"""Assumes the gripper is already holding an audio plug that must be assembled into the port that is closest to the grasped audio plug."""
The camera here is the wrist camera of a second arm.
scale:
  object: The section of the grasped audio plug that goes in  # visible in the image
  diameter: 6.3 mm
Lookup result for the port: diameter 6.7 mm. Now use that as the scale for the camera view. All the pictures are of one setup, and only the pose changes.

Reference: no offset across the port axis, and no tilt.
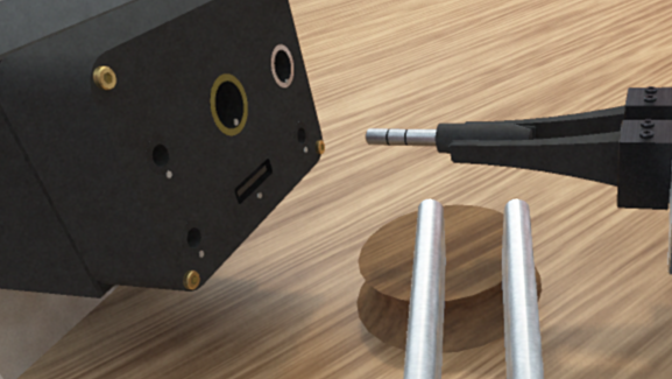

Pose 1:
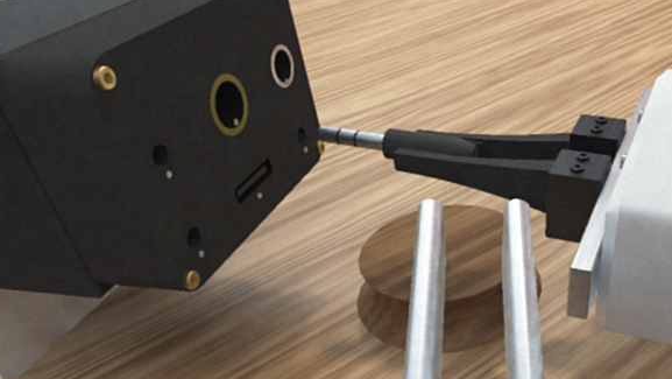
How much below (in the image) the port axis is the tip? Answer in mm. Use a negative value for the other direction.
-1.1

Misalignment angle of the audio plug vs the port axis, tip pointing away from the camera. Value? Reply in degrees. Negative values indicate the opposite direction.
4

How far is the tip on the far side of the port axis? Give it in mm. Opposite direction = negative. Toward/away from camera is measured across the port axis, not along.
-4.2

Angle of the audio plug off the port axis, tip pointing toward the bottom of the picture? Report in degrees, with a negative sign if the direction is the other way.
-6
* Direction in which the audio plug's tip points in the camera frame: [-0.94, -0.18, 0.30]

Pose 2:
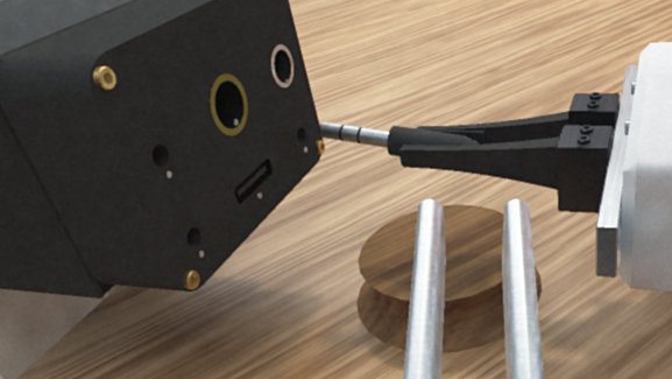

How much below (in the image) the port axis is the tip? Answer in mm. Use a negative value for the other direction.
-2.6

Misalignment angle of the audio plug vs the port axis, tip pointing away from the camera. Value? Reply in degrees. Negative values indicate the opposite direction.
-3

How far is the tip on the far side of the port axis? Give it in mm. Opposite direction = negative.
-1.1

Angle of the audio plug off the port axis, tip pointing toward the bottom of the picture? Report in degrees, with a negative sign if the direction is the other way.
-7
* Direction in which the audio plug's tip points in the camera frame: [-0.96, -0.18, 0.19]

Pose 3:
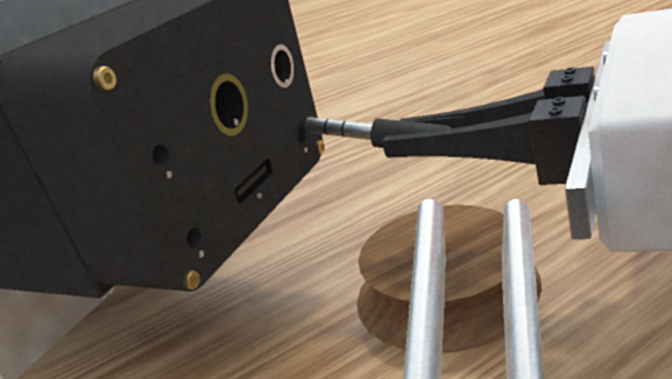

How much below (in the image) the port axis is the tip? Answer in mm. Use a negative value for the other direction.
-4.5

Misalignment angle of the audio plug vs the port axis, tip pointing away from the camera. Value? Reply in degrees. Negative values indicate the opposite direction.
-2

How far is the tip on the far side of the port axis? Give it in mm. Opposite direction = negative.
2.7

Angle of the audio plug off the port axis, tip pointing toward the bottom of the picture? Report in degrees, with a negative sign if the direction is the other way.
-5
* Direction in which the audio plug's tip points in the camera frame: [-0.97, -0.15, 0.21]
